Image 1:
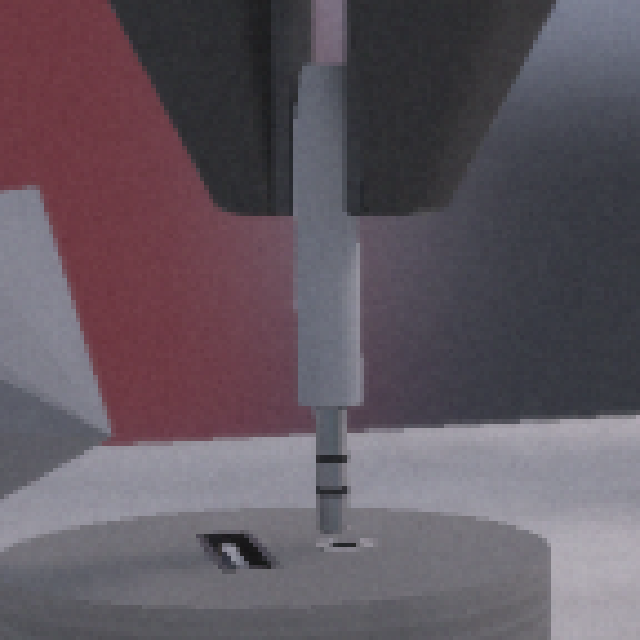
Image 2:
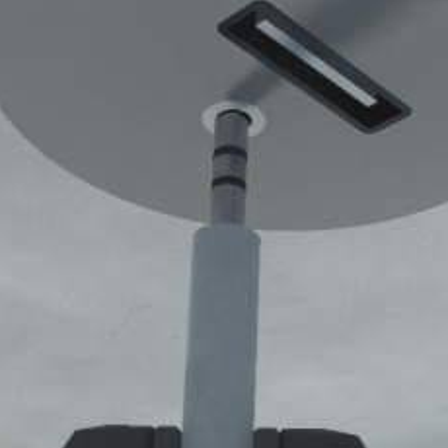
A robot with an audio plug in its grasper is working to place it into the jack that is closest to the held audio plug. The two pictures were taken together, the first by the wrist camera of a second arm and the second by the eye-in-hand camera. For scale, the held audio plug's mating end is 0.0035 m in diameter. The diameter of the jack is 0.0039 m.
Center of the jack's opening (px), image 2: [233, 119]
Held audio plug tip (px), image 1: [333, 532]
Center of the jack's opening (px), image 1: [345, 544]
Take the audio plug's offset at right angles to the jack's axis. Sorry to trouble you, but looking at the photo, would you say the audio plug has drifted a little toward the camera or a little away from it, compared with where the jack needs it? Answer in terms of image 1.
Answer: toward
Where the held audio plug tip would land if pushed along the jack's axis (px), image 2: [232, 105]
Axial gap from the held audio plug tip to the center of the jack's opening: 1.7 mm
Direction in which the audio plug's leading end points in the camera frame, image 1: [0.02, 0.99, 0.15]
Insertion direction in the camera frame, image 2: [0.02, -0.94, 0.34]
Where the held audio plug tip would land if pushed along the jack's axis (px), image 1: [333, 547]
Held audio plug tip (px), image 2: [231, 120]
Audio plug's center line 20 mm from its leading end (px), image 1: [329, 348]
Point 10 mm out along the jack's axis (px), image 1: [343, 453]
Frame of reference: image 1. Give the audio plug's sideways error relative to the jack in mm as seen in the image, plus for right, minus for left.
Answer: -1.3 mm
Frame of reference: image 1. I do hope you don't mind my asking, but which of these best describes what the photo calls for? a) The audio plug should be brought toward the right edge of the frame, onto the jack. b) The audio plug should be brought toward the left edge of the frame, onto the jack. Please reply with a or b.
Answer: a
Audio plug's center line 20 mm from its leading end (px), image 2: [224, 295]
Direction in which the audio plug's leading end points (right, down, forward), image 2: [0.02, -0.94, 0.34]
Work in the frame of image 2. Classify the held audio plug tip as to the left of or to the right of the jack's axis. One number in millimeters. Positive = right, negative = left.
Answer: -0.2
